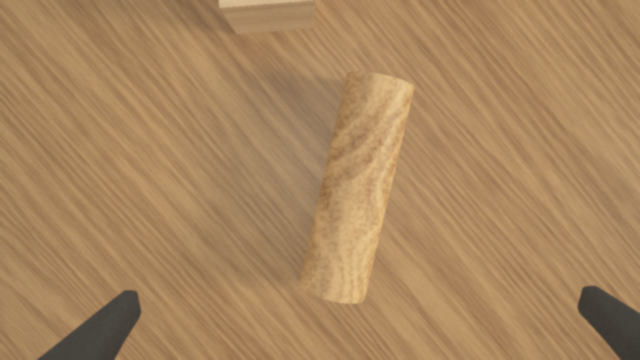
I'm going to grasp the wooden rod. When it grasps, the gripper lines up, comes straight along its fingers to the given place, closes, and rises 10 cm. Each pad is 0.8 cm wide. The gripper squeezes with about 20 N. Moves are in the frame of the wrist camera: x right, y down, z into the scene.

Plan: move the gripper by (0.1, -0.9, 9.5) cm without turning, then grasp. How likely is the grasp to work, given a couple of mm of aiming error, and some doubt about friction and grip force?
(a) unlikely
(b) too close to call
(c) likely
c

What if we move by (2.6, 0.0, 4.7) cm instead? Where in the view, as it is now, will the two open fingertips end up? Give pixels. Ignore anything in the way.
(274, 263) and (573, 260)

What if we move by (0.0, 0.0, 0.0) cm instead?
(139, 300) and (579, 295)

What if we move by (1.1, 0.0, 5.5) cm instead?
(235, 258) and (520, 256)

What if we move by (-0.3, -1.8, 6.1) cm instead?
(198, 206) and (472, 204)

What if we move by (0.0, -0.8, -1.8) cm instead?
(99, 287) and (636, 282)

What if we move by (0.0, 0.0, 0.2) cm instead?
(143, 299) and (574, 295)
